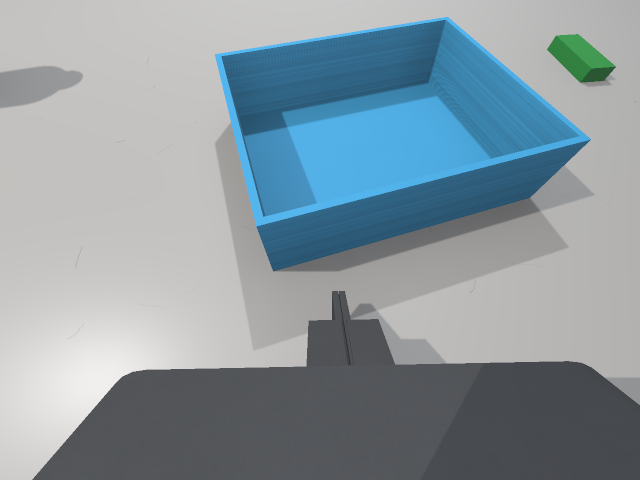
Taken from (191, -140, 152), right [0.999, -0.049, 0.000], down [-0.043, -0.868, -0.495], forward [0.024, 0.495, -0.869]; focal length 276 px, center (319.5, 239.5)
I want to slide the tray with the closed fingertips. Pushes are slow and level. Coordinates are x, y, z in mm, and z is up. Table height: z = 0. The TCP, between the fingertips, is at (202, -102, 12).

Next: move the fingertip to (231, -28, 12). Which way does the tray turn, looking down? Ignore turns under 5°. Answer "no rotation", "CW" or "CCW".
no rotation
